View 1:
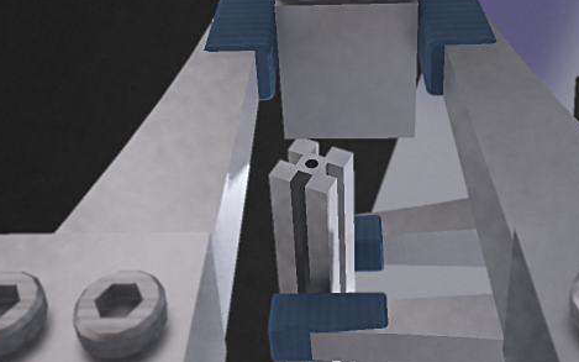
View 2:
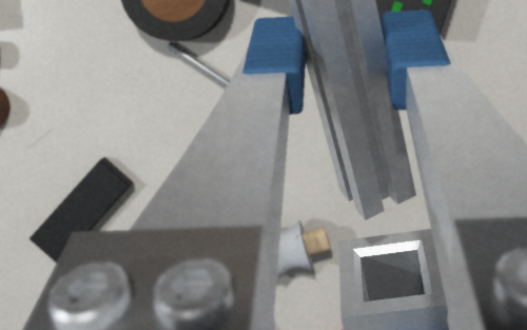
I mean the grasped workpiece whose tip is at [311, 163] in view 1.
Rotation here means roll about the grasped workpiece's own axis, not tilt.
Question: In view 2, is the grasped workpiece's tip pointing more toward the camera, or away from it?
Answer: away
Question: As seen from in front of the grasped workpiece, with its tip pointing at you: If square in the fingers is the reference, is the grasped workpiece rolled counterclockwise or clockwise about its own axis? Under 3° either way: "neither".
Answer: clockwise
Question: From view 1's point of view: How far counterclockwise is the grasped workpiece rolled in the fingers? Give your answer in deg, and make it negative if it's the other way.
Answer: -23.9
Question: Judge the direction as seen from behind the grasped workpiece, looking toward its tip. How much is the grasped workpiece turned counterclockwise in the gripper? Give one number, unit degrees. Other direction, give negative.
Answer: 23.9
